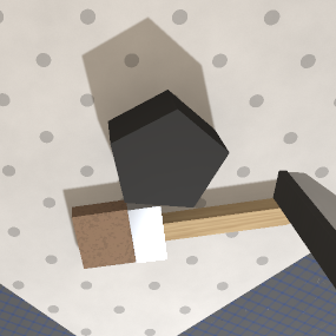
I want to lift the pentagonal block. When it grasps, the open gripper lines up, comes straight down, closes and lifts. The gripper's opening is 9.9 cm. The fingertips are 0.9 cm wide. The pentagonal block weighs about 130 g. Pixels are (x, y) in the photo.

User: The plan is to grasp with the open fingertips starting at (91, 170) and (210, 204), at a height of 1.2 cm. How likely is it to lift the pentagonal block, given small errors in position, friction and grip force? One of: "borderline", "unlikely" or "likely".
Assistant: borderline
